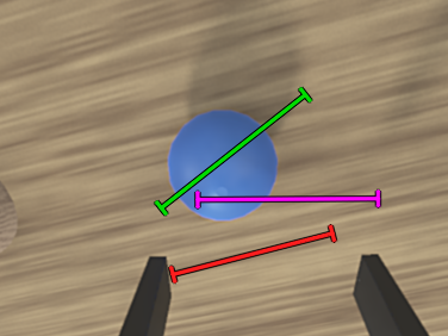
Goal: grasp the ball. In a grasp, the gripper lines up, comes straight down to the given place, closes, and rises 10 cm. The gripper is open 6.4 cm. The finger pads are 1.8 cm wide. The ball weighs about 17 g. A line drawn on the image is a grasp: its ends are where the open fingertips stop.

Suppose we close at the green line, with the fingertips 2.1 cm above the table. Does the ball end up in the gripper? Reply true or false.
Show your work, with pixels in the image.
Open fingertips: [161, 208] and [305, 94]
Way in: clear.
The fingers overlap it by 1.7 cm from their tips.
Width at the pads: 3.7 cm
Once gripped, the pads press on it about 10° from head-on.
Weight: about 17 g
Center of mass: [223, 166], 0.3 cm horizontally from the middle of where it's gripped
The pads can hold that.
Answer: true
